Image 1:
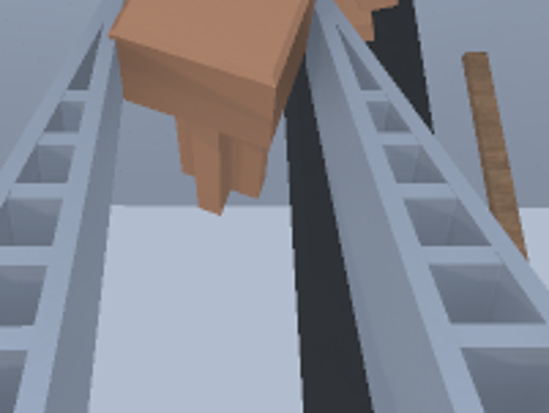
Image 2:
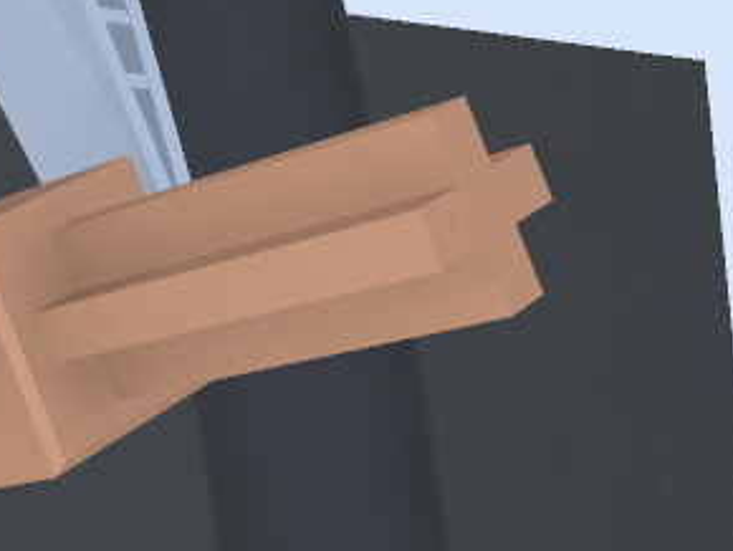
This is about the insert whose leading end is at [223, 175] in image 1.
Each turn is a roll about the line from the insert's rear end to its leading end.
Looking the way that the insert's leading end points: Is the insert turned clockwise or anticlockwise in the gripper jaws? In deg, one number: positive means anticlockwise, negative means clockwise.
-21
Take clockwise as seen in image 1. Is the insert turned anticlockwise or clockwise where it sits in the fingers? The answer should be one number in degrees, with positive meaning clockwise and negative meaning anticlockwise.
+21
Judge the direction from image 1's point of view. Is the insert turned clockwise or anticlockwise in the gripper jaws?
clockwise
